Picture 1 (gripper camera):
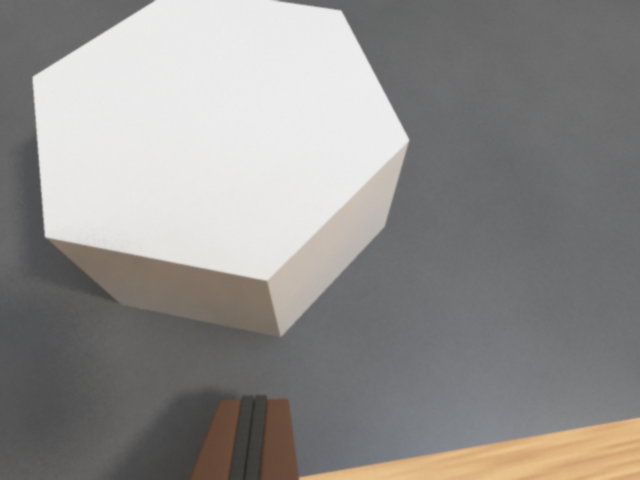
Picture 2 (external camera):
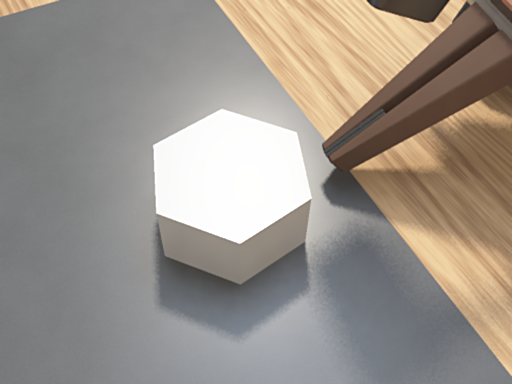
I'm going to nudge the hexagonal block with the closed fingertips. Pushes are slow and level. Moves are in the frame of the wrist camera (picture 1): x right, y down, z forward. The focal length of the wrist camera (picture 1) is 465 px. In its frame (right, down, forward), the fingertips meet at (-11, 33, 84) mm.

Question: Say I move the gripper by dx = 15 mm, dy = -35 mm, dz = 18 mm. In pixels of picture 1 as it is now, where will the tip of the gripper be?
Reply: (336, 231)

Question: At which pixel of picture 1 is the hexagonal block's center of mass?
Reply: (228, 160)

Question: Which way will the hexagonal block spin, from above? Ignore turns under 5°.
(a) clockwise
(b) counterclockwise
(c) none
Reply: b
